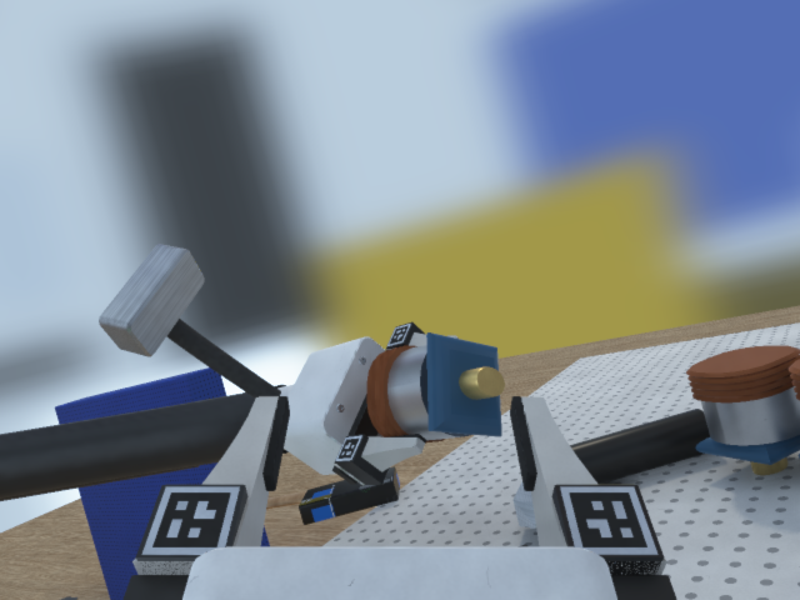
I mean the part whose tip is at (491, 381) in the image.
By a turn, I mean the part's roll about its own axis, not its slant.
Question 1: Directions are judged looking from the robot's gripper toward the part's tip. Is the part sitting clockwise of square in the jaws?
yes

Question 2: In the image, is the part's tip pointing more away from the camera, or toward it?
toward
